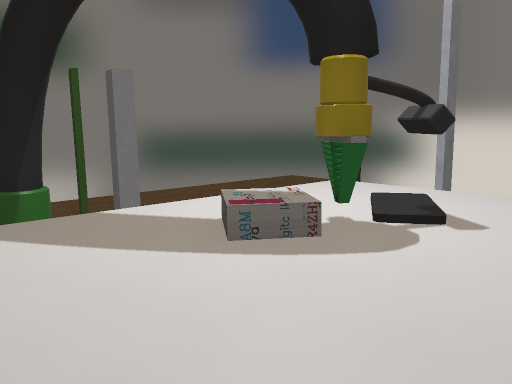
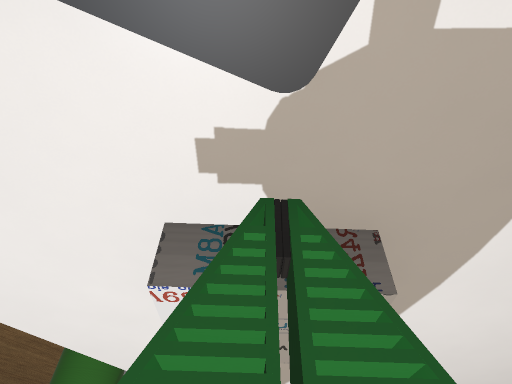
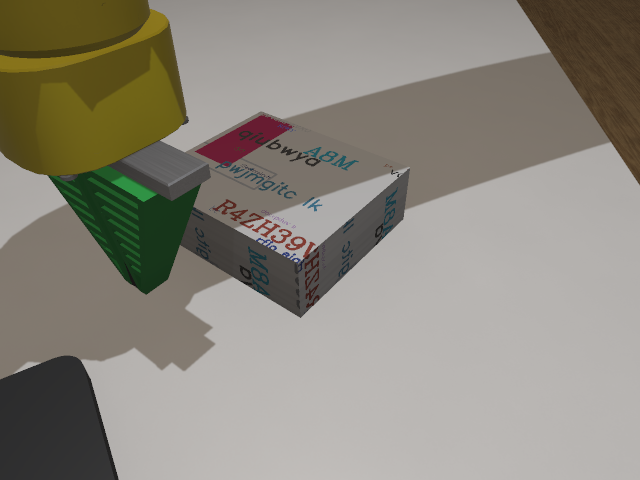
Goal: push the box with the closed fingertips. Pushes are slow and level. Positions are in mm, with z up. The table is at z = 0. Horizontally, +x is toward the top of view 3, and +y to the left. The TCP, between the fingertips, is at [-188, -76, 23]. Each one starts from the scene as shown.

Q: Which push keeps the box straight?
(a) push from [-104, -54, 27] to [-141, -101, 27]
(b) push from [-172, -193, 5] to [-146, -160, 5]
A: (b)

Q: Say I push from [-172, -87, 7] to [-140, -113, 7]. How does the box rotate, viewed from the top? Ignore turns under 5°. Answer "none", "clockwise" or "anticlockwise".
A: none

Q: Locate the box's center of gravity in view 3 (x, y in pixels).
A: [277, 199]

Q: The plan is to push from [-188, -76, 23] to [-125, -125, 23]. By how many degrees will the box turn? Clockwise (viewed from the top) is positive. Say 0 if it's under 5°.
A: 0

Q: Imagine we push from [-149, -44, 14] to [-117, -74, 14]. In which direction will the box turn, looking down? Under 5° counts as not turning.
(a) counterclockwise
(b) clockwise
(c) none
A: b

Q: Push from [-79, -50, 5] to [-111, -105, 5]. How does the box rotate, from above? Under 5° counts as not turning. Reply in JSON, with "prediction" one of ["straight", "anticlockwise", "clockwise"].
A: {"prediction": "straight"}

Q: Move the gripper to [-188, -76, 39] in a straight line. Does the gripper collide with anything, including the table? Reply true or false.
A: false

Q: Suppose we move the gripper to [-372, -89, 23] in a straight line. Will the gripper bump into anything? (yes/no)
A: no

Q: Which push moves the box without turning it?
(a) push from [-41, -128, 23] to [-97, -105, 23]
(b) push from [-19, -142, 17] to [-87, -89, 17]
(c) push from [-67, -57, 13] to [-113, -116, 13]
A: (c)

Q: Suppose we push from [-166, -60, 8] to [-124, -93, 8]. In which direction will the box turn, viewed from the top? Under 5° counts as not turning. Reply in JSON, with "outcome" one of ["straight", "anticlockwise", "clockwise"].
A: {"outcome": "clockwise"}

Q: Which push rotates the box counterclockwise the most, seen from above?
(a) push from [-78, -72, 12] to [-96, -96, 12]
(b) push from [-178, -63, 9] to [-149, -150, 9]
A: (b)

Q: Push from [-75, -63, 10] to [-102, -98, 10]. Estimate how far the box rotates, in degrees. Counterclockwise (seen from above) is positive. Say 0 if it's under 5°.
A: 0

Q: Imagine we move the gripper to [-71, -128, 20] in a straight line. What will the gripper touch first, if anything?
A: The box

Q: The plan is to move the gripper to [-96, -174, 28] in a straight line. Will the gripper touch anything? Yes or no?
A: Yes

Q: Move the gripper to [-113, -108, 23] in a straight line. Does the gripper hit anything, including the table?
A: Yes.
